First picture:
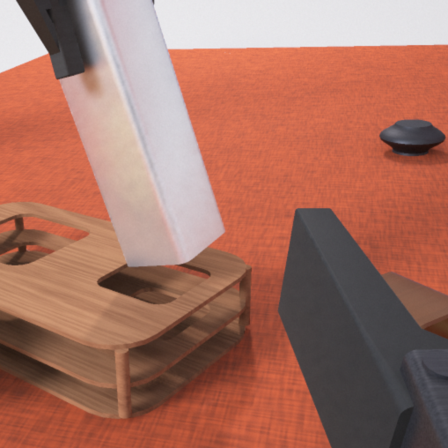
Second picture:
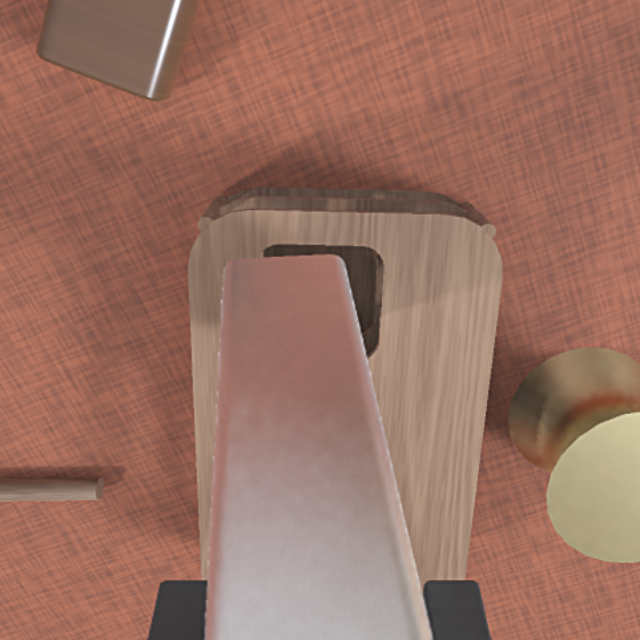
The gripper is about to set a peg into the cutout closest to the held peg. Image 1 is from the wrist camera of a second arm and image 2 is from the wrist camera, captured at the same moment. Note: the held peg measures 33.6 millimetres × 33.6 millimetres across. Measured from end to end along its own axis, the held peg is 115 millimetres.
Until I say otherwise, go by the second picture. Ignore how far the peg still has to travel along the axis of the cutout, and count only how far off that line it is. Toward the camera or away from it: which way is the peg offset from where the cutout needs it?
Toward
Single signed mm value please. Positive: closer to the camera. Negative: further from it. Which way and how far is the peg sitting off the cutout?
4.3
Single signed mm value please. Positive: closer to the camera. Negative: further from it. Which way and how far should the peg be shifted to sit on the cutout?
-4.3
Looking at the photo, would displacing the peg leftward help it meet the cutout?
No
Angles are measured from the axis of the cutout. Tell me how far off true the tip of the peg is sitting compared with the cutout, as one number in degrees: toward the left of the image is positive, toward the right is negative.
7°
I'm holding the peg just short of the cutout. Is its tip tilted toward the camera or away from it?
Toward the camera.
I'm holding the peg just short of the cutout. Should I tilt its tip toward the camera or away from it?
Away from the camera.
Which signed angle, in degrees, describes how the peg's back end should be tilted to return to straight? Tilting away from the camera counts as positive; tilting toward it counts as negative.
-16°
